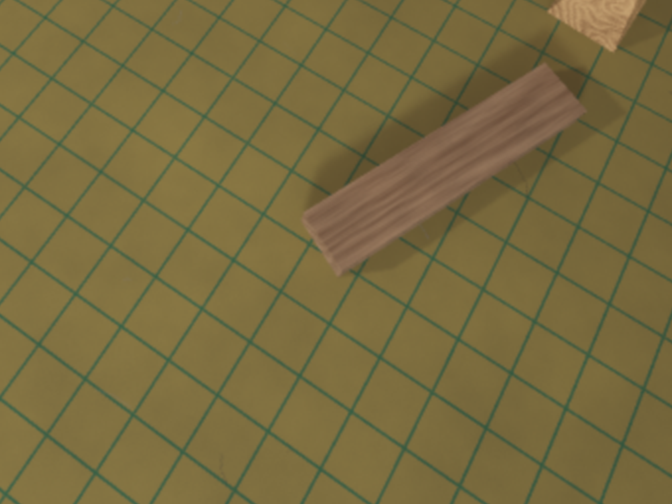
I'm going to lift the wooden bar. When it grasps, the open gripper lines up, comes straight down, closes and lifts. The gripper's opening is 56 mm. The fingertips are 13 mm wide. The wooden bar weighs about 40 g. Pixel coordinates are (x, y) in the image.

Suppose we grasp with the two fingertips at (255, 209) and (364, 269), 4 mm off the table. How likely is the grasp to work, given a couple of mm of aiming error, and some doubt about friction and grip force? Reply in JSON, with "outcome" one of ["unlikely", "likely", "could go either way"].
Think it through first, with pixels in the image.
Way in: clear.
The fingers overlap it by 11 mm from their tips.
They meet a corner or a slope.
That's too steep for friction to hold.
Answer: {"outcome": "unlikely"}
